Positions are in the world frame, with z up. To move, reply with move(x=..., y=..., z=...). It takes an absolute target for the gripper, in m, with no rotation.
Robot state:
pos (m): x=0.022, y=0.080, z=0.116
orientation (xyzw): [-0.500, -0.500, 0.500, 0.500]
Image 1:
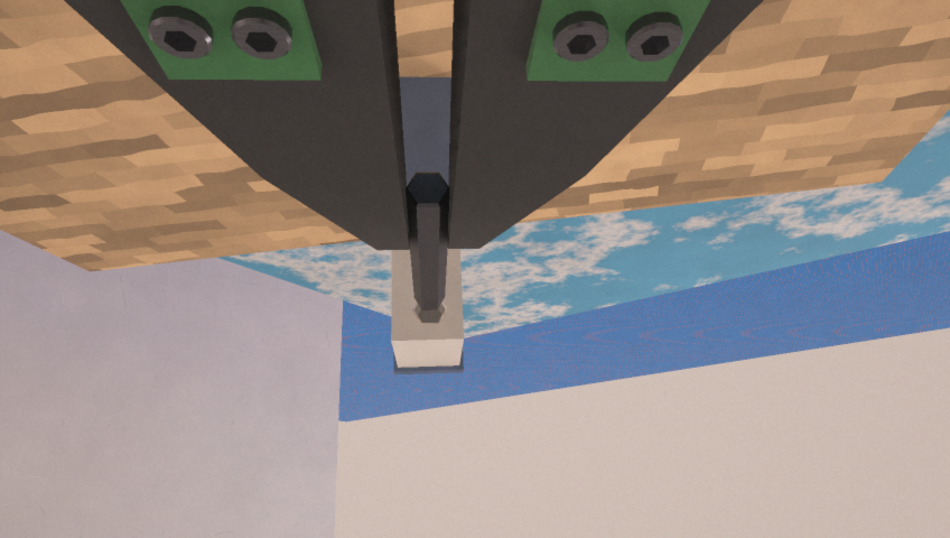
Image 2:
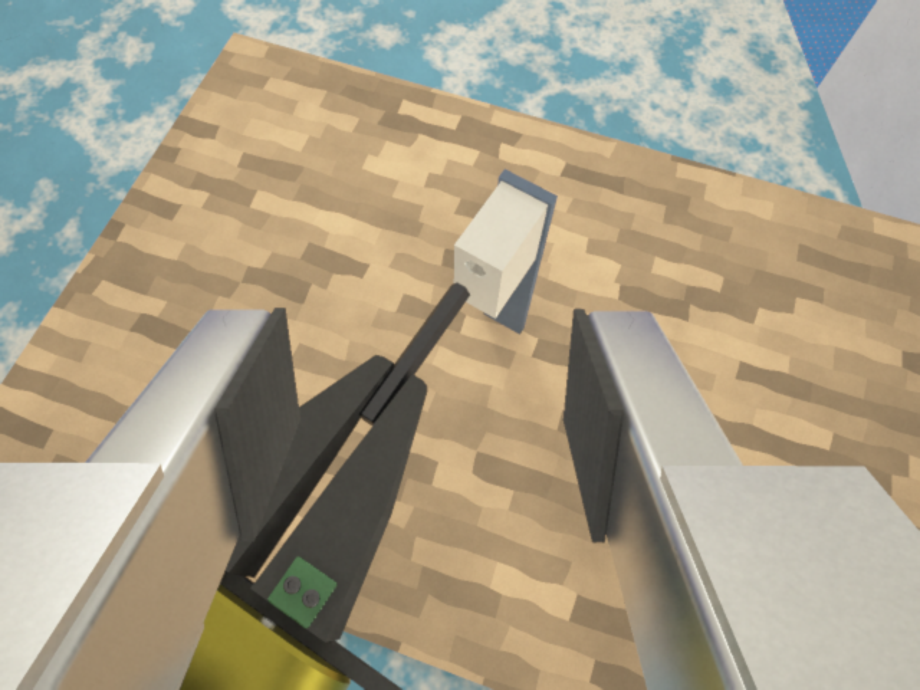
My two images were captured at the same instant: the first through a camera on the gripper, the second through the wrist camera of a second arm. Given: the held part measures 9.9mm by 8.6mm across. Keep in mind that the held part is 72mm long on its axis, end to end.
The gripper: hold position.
move(x=0.022, y=0.080, z=0.116)
